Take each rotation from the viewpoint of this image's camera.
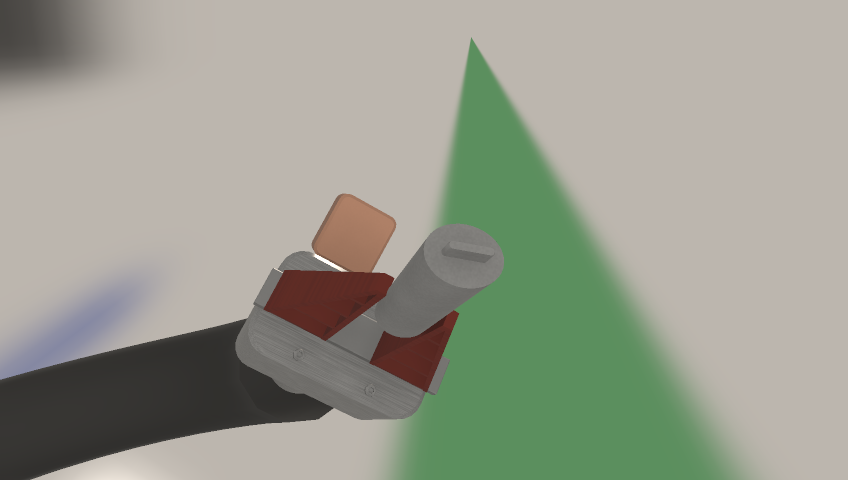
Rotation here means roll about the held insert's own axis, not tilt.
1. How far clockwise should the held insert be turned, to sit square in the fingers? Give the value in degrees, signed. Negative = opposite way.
18
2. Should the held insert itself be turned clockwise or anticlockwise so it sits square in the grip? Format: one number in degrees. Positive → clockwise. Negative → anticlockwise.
18
